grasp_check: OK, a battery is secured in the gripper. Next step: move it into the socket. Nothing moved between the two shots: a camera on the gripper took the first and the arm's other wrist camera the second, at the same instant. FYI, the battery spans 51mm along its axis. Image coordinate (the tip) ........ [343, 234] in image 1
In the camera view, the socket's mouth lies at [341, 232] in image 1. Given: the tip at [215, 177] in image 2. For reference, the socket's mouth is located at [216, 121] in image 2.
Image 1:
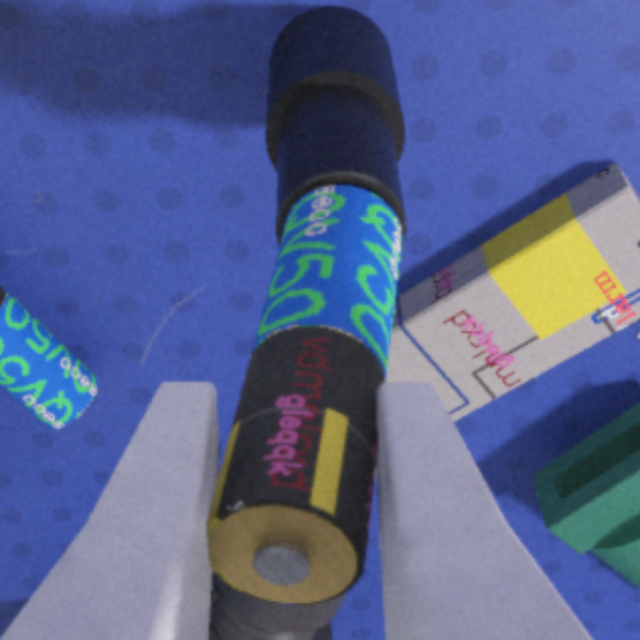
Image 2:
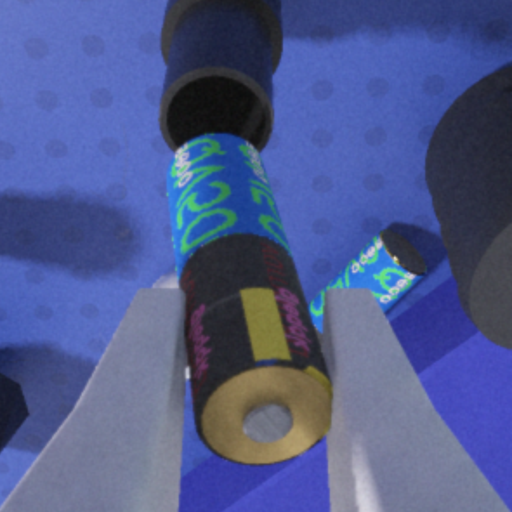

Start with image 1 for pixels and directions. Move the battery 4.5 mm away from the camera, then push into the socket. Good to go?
Not yet. Swing the battery's back end 8 deg right and 3 deg toward the camera, pivoting on its tip. Then make that move, and guide it straight in.
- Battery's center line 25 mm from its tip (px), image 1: [318, 368]
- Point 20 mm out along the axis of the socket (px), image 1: [346, 321]
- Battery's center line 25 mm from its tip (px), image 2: [236, 275]
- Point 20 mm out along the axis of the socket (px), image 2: [210, 195]
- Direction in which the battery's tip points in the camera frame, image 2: [-0.14, -0.56, 0.81]
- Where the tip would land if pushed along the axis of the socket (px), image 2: [217, 148]
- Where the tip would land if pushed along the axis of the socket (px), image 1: [340, 201]
